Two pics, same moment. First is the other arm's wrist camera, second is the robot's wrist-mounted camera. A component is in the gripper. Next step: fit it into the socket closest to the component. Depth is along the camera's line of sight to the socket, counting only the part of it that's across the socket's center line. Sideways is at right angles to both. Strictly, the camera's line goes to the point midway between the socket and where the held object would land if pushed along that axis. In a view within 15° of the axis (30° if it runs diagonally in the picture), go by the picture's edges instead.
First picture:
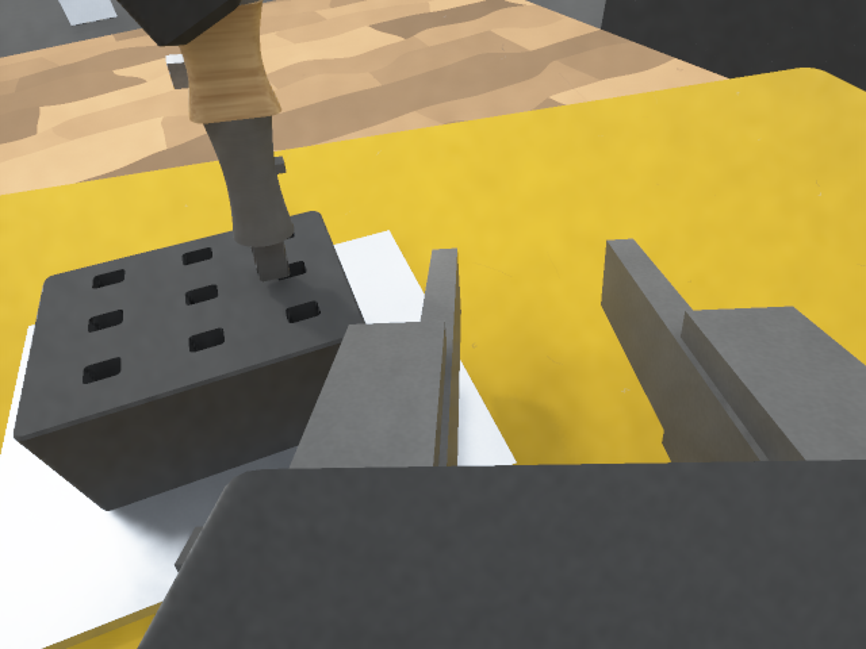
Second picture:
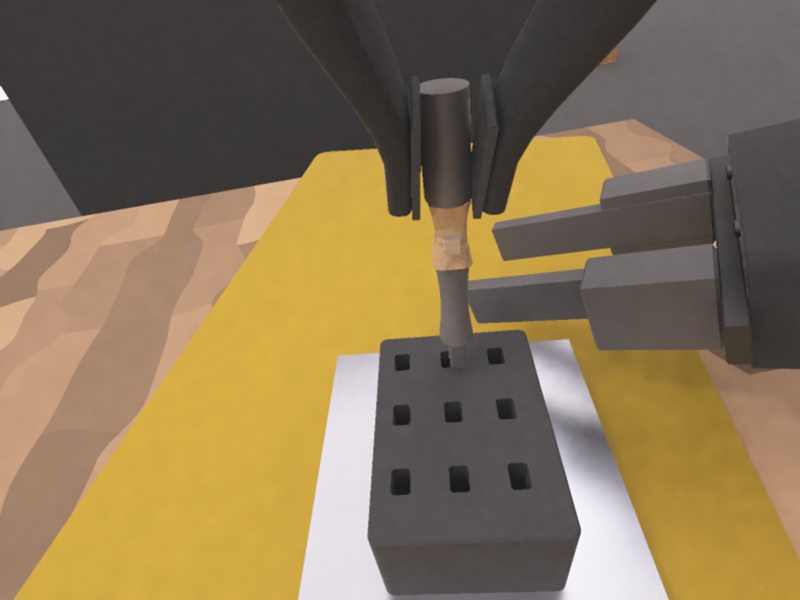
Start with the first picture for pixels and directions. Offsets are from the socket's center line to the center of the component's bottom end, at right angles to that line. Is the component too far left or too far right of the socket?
left
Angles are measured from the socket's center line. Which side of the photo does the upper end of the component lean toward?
The right.
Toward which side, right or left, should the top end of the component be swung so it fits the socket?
left
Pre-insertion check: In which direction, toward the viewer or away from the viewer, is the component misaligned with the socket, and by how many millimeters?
Toward the viewer, 2.8 mm
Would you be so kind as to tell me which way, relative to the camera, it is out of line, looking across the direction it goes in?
Toward the camera
